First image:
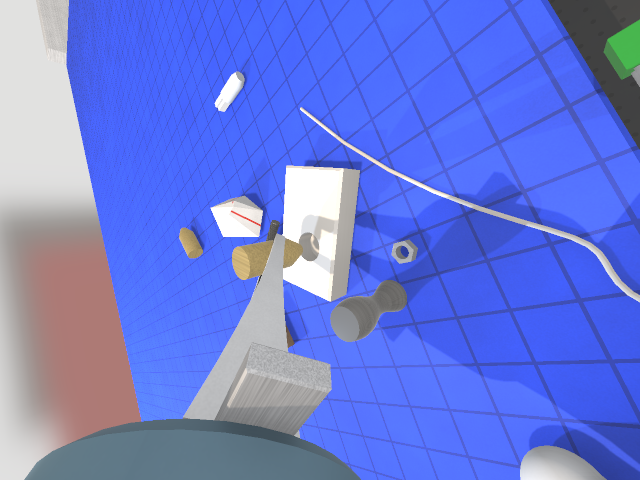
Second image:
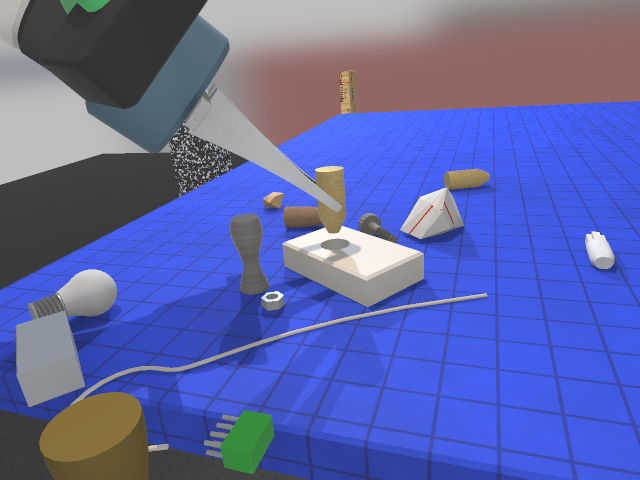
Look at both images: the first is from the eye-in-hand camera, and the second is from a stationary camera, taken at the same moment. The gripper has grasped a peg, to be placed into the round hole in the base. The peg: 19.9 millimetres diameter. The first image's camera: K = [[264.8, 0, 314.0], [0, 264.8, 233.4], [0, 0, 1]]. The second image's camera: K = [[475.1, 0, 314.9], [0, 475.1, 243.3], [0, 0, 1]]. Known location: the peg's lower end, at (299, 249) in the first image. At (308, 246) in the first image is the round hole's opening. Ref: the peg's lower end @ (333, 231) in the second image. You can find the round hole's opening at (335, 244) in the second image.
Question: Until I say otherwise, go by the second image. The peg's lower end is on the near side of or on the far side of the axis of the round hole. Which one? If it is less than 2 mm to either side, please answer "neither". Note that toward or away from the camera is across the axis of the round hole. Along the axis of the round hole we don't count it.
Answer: neither
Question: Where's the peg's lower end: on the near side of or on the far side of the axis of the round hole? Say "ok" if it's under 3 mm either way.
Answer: ok
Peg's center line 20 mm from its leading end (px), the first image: (276, 254)
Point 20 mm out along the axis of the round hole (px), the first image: (288, 251)
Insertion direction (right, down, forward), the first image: [0.68, -0.11, 0.73]
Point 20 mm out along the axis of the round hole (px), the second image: (333, 218)
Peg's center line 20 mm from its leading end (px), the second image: (331, 205)
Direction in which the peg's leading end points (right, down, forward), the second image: [0.08, 0.94, 0.34]
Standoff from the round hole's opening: 10 mm
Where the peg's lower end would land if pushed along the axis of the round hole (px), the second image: (334, 244)
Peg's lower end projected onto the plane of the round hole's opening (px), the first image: (308, 247)
